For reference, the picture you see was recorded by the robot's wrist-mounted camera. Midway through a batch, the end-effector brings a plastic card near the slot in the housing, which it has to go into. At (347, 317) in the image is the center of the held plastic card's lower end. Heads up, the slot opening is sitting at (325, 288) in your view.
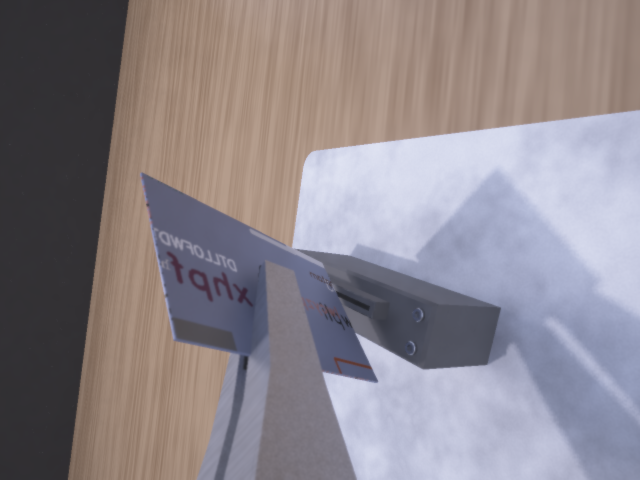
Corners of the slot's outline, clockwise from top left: (291, 270), (368, 305), (367, 310), (290, 274)
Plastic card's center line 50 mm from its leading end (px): (256, 283)
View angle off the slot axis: 52°
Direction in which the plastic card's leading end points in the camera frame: [0.58, 0.33, 0.74]
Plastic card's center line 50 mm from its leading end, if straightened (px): (225, 315)
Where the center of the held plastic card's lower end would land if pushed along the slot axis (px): (350, 317)

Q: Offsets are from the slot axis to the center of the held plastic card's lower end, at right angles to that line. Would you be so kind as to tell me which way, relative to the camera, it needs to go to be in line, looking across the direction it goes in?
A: Away from the camera

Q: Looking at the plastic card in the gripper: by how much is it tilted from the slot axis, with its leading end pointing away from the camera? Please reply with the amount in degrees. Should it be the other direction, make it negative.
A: +16

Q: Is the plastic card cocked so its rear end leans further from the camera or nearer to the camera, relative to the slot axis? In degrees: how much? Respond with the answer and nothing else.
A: Nearer, 16°

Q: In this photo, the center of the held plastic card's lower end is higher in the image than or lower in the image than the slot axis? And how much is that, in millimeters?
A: Lower, 11.1 mm

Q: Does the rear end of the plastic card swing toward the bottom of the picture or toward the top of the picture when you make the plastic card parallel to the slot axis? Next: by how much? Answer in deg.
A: Down, 12°

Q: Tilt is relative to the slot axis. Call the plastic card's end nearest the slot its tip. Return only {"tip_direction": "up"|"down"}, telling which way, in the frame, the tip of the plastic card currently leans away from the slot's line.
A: {"tip_direction": "down"}

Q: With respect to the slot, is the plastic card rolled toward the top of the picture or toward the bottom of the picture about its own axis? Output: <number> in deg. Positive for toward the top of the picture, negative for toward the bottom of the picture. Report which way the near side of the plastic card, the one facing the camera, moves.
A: -36
